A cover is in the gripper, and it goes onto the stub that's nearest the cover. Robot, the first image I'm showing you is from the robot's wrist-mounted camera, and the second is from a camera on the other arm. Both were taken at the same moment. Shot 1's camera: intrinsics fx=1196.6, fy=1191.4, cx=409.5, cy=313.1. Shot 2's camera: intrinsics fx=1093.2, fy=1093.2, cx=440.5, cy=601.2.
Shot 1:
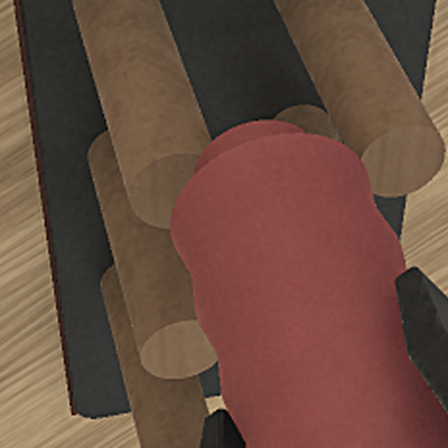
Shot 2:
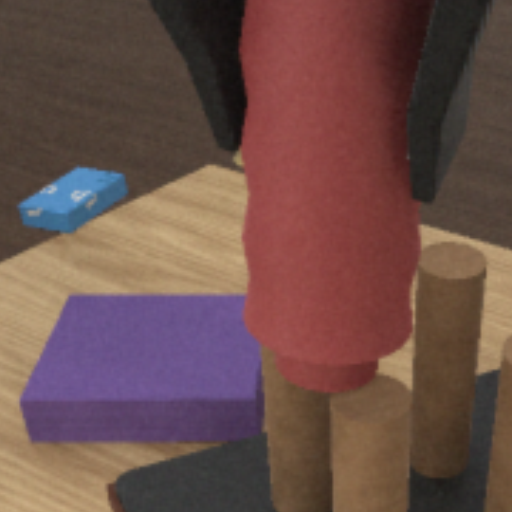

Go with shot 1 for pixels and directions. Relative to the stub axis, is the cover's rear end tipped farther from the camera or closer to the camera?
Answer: farther

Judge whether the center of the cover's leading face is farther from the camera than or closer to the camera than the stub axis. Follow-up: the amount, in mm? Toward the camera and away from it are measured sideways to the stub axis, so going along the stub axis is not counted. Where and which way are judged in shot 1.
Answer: closer, 0.6 mm
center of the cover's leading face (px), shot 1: (255, 166)
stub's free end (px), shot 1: (178, 191)
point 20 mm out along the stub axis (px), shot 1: (205, 274)
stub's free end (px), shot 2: (371, 397)
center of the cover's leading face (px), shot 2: (326, 364)
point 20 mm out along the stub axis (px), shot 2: (372, 310)
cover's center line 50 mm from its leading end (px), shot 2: (338, 114)
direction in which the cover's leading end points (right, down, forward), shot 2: [-0.11, 0.71, 0.70]
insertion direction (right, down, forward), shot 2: [-0.06, 0.68, 0.74]
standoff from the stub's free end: 0.9 mm
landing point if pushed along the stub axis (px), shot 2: (326, 367)
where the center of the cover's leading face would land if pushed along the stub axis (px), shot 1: (253, 163)
